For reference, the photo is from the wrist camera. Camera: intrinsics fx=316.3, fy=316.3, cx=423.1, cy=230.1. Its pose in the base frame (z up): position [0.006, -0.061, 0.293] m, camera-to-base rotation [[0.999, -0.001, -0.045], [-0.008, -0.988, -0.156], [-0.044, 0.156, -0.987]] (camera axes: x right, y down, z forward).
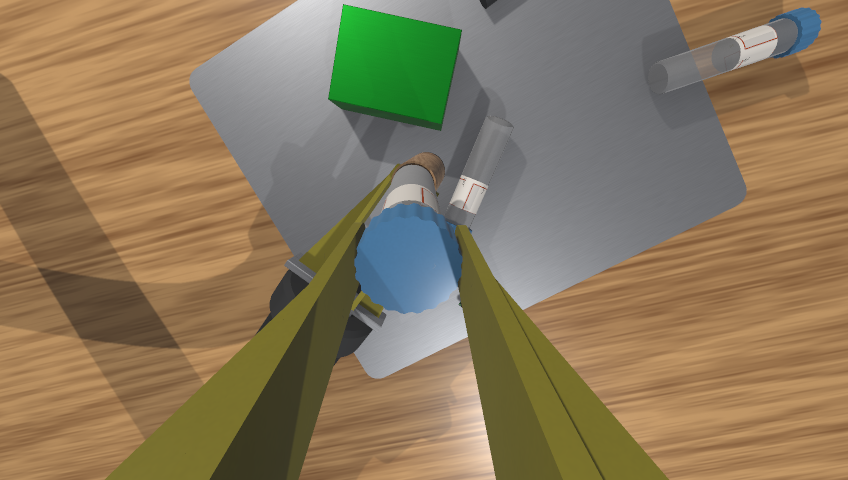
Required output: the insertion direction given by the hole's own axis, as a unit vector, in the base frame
[0.13, 0.19, -0.97]

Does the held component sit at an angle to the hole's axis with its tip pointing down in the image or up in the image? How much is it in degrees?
up, 1 degree

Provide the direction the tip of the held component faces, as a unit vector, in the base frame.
[-0.06, 0.21, -0.98]
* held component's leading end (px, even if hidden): [412, 185]
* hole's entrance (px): [413, 184]
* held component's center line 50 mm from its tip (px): [411, 208]
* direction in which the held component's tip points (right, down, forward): [-0.02, -0.36, 0.93]
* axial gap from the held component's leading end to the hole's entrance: 2.3 mm
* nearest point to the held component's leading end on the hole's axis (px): [412, 185]
